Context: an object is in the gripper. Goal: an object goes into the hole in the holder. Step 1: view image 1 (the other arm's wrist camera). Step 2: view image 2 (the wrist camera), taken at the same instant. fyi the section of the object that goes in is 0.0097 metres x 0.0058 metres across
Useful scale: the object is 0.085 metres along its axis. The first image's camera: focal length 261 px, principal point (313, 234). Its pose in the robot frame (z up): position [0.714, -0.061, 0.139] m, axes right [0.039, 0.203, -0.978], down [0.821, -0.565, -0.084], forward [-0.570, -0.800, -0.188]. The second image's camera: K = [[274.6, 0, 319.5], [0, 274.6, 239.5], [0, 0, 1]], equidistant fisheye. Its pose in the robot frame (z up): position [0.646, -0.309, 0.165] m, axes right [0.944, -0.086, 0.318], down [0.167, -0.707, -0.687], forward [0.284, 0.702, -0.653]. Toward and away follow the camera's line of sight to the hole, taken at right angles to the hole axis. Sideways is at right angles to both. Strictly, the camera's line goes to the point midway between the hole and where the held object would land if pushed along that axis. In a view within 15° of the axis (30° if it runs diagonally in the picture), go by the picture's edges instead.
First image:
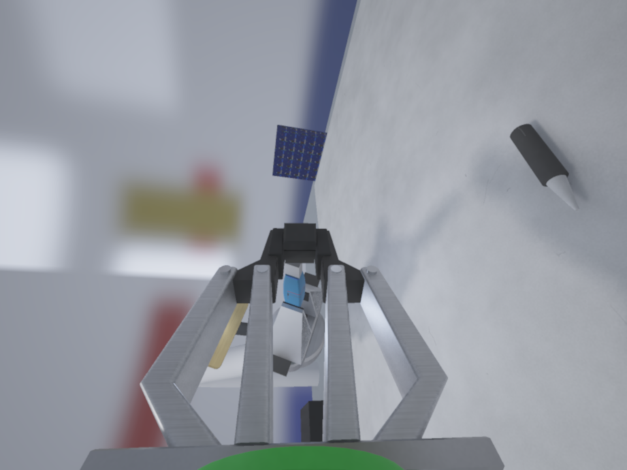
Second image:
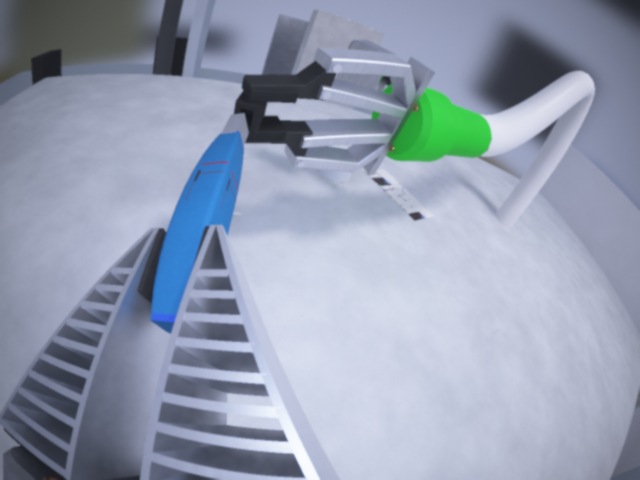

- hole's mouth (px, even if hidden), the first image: (299, 253)
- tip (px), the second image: (240, 123)
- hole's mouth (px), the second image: (245, 119)
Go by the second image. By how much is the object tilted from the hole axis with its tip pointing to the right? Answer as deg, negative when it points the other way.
-3
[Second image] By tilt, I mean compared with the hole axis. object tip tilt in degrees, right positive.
-3
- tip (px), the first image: (293, 261)
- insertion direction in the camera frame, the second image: [0.04, -0.79, 0.61]
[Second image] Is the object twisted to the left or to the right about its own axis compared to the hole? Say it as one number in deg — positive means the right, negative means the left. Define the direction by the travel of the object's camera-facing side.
-20
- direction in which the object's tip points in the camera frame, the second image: [-0.01, -0.80, 0.60]
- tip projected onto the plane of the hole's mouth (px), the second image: (246, 111)
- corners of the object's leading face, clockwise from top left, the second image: (231, 114), (244, 113), (248, 131), (236, 133)
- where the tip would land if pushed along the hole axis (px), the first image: (293, 253)
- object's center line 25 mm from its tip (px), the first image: (293, 278)
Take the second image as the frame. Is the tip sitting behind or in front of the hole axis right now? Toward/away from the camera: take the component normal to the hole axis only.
in front
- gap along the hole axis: 11.1 mm
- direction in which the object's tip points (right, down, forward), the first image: [0.05, -0.55, -0.84]
